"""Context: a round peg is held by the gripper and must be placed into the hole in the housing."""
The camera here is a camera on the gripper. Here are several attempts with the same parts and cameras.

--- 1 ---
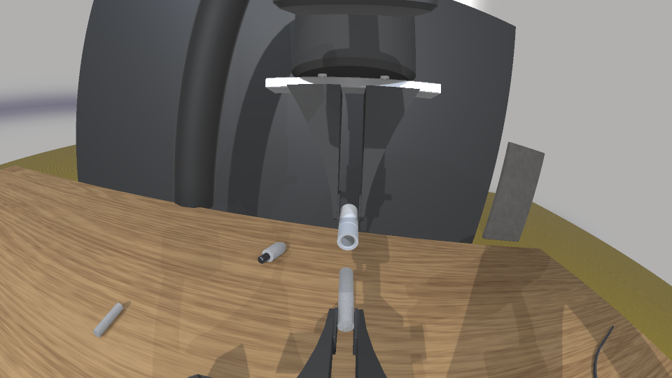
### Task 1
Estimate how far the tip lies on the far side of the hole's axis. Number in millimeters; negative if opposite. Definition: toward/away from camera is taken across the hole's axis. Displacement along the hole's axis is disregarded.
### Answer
7.7
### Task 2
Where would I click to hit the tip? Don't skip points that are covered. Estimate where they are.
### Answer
(346, 272)
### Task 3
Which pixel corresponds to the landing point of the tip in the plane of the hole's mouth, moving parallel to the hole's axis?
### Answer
(347, 253)

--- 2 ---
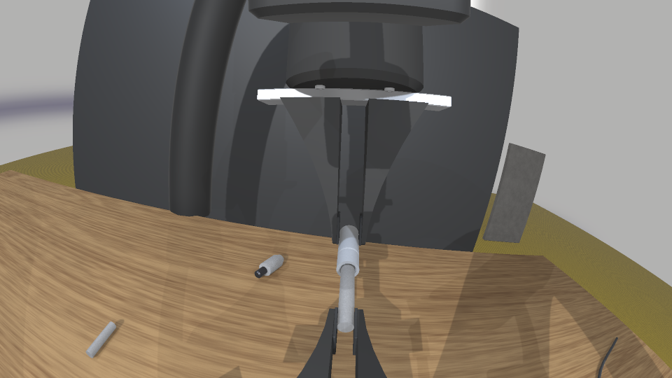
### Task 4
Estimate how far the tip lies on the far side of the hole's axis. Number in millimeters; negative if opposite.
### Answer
0.0
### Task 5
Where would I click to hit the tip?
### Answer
(347, 270)
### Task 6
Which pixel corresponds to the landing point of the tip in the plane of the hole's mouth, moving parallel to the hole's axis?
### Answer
(347, 270)

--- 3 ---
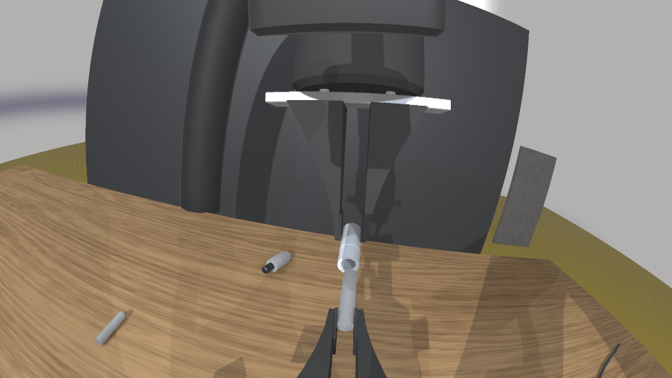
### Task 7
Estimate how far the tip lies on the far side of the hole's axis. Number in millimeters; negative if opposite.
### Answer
0.6
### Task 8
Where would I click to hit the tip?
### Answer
(350, 274)
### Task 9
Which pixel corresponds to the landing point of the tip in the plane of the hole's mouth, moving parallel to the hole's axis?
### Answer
(351, 266)

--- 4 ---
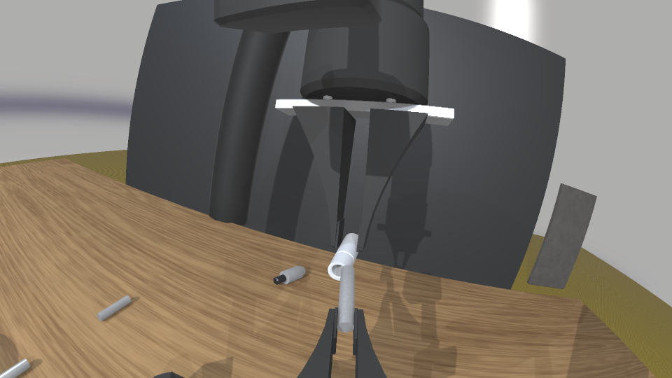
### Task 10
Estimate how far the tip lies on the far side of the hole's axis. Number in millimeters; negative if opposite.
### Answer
-3.9
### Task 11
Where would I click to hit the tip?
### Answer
(347, 270)
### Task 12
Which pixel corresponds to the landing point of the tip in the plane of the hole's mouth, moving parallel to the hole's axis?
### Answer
(348, 269)
